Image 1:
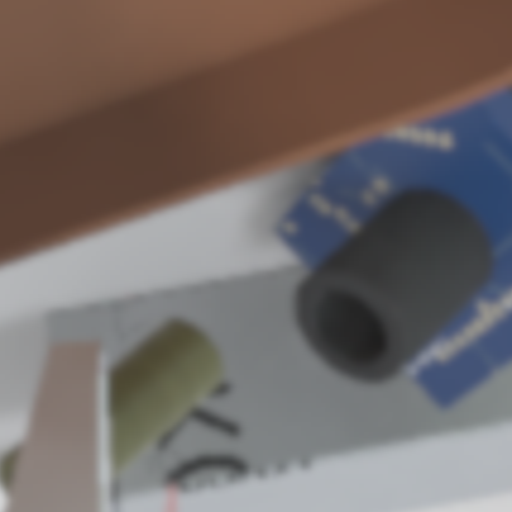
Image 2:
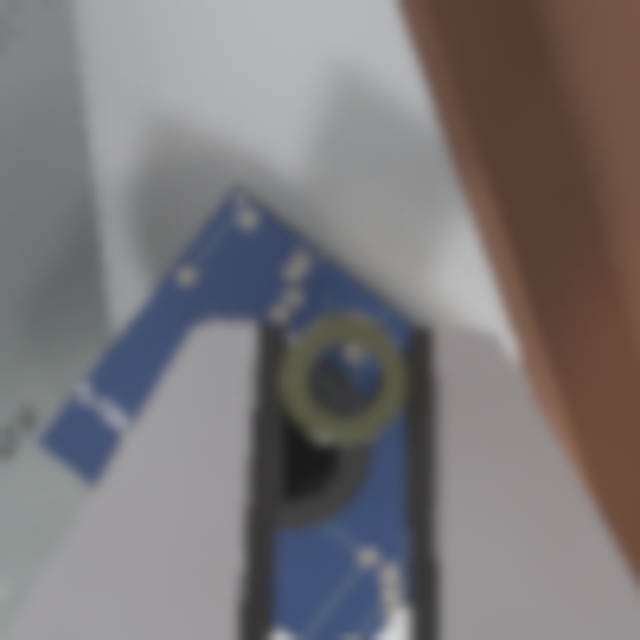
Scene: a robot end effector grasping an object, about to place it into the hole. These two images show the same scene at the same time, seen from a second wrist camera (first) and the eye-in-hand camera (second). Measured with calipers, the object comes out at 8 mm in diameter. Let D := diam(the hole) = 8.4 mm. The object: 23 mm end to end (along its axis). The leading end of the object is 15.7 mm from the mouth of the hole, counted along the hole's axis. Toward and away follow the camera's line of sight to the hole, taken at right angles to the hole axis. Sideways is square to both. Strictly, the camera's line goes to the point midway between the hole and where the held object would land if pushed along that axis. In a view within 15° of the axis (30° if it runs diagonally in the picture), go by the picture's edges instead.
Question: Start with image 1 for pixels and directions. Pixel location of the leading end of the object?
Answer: x=189, y=354

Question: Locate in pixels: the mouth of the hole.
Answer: x=348, y=328

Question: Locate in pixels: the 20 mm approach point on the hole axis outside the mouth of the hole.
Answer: x=230, y=441

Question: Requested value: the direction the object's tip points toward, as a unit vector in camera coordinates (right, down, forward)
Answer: [0.63, -0.55, 0.55]

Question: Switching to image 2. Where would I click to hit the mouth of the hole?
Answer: x=289, y=448

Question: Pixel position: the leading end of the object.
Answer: x=345, y=366

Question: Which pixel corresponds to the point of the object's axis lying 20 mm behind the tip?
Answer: x=345, y=378

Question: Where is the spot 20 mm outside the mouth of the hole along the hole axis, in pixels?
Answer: x=282, y=473

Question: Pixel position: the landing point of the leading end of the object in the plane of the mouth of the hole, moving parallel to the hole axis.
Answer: x=346, y=355

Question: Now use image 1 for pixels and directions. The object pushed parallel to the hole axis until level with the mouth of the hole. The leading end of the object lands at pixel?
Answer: x=283, y=270

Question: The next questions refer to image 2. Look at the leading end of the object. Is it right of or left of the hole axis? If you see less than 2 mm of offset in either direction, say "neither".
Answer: right

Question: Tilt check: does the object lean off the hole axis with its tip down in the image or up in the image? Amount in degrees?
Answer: down, 1°

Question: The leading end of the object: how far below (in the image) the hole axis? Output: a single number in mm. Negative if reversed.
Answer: -7.4

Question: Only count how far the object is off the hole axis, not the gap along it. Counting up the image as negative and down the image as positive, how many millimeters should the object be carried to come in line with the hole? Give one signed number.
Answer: +7.4 mm

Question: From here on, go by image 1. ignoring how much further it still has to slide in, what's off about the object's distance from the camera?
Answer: it's too far

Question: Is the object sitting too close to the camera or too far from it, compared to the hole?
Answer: Too far

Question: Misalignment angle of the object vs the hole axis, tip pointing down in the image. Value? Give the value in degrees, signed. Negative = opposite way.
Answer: 1
